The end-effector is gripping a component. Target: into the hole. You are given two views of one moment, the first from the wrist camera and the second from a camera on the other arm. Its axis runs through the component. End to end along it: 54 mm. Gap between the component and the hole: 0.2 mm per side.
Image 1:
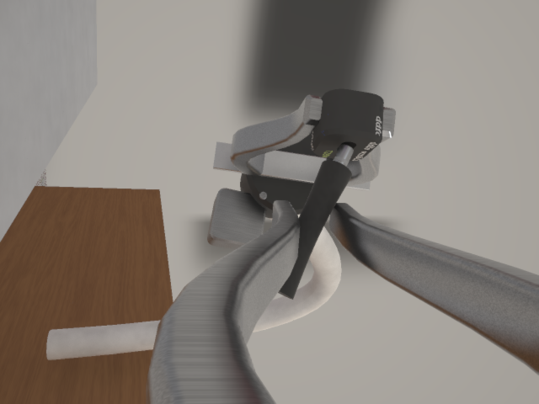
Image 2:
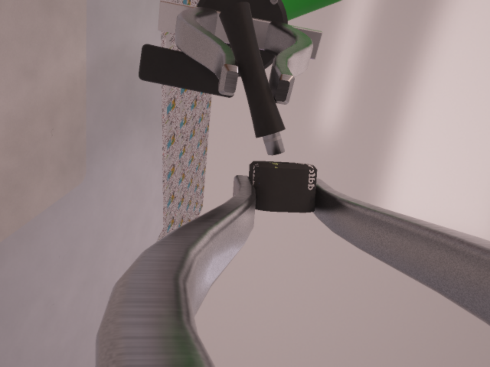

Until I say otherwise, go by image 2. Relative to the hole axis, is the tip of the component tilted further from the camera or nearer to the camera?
Further

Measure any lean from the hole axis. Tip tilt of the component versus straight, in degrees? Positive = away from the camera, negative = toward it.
+6°

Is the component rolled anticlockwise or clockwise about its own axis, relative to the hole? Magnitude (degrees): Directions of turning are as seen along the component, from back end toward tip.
Anticlockwise, 8°

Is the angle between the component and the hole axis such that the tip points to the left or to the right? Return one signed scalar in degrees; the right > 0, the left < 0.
20

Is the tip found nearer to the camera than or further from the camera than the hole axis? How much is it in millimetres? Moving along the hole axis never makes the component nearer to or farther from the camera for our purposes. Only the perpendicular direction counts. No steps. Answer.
Further, 4 mm

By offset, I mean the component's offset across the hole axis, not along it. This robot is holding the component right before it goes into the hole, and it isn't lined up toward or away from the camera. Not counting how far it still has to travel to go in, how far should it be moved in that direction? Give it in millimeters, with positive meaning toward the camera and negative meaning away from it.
+4 mm

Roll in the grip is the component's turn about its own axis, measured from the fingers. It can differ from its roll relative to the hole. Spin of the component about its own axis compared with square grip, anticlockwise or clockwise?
Anticlockwise
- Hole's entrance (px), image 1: (346, 147)
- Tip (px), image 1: (345, 151)
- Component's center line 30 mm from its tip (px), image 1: (309, 226)
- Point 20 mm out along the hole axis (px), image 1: (342, 200)
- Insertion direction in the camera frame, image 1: [0.11, -0.96, 0.24]
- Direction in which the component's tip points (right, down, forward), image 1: [0.45, -0.86, 0.23]
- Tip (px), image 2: (276, 153)
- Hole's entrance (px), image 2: (282, 162)
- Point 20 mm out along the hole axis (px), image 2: (285, 107)
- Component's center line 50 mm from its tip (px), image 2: (237, 20)
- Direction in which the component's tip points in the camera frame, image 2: [0.30, 0.94, 0.14]
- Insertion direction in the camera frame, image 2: [-0.05, 1.00, 0.08]
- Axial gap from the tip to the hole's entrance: 3 mm
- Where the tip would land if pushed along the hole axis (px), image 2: (275, 162)
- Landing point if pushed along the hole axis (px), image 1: (346, 142)

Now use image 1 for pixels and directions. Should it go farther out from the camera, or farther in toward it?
Farther out from the camera, 5 mm.

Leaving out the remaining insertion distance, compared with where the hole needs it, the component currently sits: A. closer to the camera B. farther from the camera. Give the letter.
A
